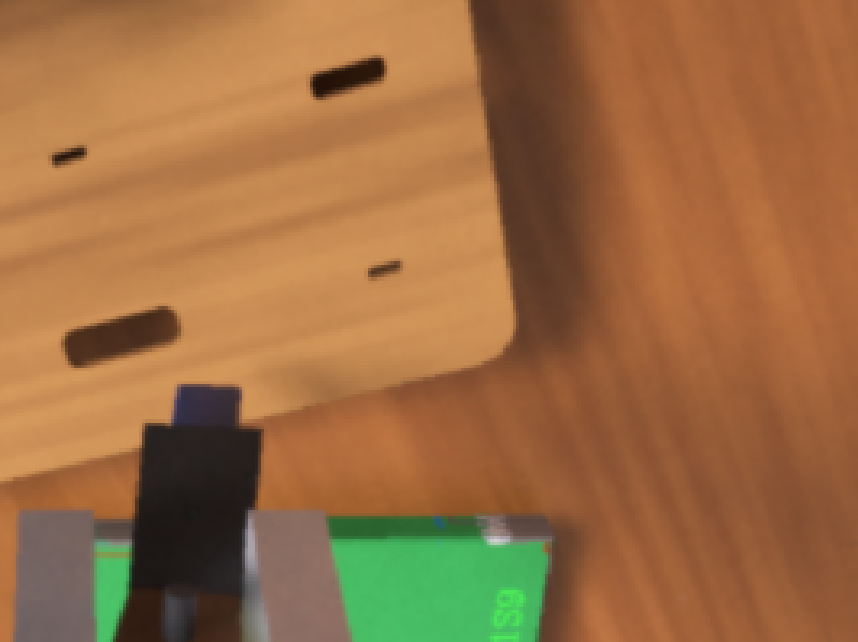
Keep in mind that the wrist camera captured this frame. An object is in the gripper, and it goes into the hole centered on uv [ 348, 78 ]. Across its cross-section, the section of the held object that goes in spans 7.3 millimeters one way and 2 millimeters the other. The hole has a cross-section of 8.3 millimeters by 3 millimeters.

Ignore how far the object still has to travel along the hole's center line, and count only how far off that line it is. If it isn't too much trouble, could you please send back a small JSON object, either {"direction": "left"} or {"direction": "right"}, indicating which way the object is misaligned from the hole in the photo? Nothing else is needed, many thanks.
{"direction": "left"}

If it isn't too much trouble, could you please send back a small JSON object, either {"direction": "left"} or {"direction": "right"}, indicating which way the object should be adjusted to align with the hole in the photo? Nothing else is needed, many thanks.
{"direction": "right"}

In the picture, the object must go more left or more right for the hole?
More right

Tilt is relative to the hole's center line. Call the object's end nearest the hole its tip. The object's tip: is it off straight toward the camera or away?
Away, by 5°.

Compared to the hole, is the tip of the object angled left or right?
Right.

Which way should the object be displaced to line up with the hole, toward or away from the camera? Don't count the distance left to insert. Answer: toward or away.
toward

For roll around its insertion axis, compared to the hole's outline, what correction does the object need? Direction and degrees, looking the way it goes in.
Counterclockwise 16°

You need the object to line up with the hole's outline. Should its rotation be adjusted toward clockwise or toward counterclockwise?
It should be adjusted toward counterclockwise.
